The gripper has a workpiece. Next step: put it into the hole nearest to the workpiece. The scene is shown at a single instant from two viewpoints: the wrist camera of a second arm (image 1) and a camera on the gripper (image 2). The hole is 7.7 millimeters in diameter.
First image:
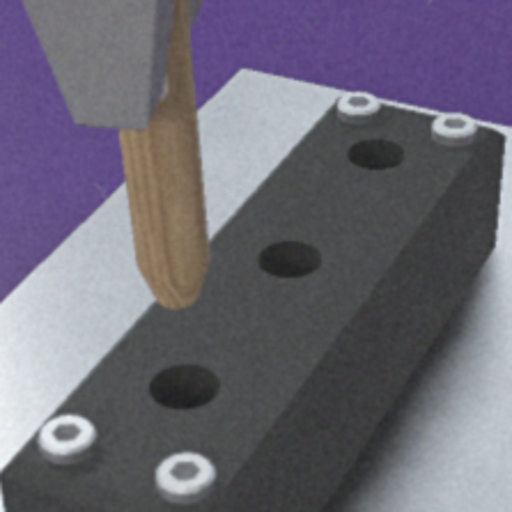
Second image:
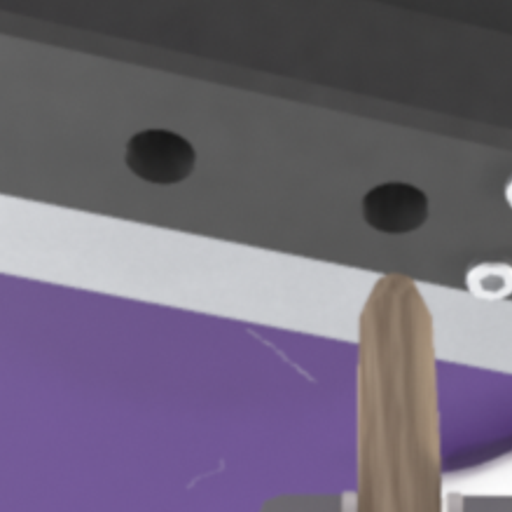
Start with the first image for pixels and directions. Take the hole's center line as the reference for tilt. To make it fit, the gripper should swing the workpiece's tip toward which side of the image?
Left
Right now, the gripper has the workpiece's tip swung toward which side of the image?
Right
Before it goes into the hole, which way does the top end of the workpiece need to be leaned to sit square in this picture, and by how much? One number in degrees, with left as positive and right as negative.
-2°
